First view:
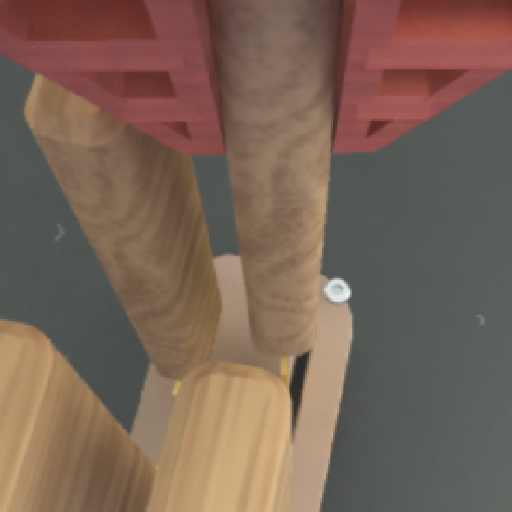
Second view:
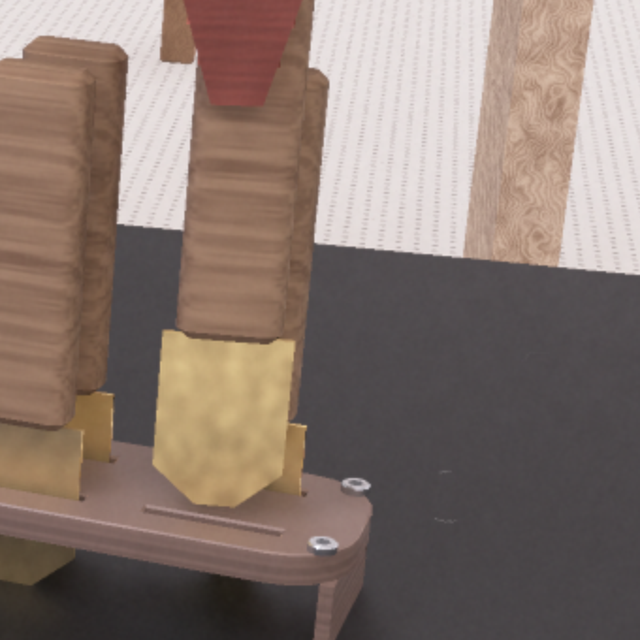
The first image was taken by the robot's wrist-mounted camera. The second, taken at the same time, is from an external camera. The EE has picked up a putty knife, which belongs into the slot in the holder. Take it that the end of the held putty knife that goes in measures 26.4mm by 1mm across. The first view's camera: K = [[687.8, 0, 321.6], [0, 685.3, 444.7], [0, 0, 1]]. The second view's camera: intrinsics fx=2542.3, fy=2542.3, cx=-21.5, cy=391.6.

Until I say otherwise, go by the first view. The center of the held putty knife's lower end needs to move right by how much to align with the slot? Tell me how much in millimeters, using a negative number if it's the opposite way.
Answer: +3

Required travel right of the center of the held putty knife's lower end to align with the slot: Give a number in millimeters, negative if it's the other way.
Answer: +3

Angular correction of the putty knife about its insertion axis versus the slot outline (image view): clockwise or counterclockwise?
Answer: clockwise

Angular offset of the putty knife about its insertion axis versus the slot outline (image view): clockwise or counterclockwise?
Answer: counterclockwise

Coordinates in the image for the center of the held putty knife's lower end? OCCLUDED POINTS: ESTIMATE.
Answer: [283, 377]

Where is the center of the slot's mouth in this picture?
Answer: [296, 381]

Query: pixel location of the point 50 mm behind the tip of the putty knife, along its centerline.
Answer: [281, 266]

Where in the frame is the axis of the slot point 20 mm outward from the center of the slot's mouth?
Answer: [297, 347]

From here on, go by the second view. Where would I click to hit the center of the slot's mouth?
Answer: [212, 520]

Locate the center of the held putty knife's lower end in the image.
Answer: [214, 505]

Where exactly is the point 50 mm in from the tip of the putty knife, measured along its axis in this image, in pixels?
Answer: [234, 273]

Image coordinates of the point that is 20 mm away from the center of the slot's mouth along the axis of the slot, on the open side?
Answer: [220, 429]

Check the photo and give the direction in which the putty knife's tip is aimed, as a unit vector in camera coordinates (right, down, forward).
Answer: [-0.05, 0.93, 0.35]

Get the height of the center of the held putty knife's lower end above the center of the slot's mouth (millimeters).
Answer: 2 mm

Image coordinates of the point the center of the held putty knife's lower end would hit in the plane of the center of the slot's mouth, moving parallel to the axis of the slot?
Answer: [213, 514]

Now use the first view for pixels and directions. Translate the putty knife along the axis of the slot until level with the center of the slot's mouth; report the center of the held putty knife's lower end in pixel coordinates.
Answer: [284, 381]
